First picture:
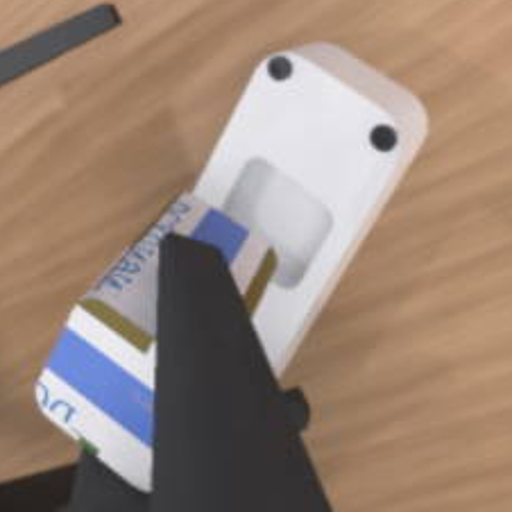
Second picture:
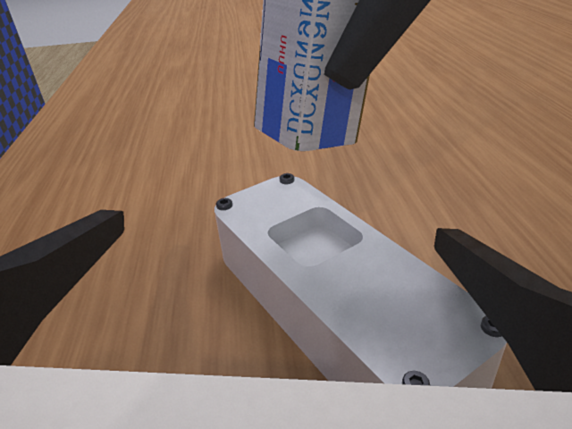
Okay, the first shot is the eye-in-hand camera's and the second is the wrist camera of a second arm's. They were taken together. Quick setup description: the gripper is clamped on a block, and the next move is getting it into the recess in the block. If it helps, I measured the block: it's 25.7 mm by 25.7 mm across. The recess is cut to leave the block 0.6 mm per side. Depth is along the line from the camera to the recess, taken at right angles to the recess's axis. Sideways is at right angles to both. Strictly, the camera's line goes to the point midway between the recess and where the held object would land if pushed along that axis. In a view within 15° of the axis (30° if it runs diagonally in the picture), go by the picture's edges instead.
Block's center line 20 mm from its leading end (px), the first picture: [171, 316]
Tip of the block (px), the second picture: [305, 133]
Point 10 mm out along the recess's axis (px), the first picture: [254, 235]
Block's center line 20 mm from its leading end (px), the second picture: [313, 67]
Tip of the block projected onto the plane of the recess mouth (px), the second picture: [308, 229]
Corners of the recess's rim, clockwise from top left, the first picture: [252, 149], [340, 215], [291, 297], [209, 229]
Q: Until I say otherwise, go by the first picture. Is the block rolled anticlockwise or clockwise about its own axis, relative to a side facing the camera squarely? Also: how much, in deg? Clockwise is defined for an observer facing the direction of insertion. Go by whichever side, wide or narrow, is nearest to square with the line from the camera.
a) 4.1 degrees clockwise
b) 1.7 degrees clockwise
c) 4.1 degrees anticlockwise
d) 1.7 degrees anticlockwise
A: c
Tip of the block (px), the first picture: [205, 265]
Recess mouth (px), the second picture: [314, 234]
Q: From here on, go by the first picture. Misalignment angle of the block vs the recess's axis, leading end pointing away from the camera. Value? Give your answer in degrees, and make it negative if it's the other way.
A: +4.4
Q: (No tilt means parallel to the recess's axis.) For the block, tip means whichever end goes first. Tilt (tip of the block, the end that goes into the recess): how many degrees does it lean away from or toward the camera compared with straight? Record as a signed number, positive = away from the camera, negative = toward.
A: 4.4°
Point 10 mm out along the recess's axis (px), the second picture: [313, 211]
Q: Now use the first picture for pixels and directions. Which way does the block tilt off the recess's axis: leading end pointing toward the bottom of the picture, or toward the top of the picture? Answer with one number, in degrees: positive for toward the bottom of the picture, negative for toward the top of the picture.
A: -11.0
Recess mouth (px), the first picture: [271, 222]
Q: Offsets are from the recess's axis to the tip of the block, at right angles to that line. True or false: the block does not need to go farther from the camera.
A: False
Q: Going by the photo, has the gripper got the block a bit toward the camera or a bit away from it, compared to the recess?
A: A bit toward the camera, 3.2 mm.
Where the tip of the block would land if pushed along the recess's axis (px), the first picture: [277, 212]
